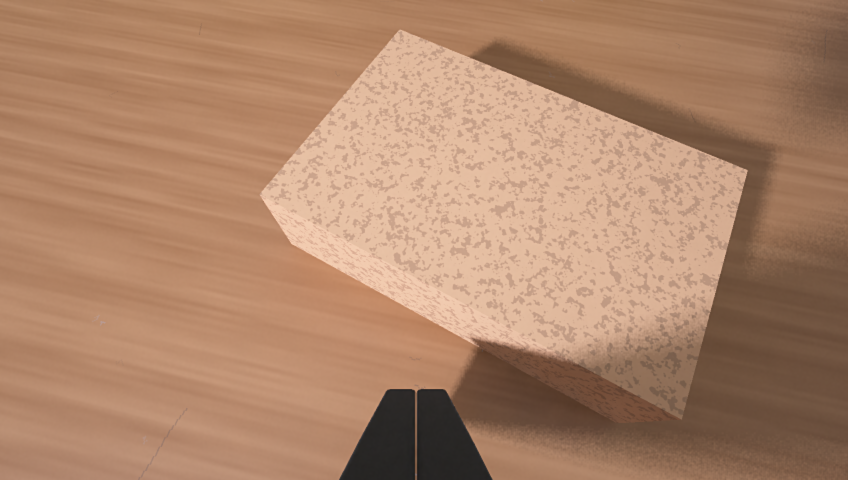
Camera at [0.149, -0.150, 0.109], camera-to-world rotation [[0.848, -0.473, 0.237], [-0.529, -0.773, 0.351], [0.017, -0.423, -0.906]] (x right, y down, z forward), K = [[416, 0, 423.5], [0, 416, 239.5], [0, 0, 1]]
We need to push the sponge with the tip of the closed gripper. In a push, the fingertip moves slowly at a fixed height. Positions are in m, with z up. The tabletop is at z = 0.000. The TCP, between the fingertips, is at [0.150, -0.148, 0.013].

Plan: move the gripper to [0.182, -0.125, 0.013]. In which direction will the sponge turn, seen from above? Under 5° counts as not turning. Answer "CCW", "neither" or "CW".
neither
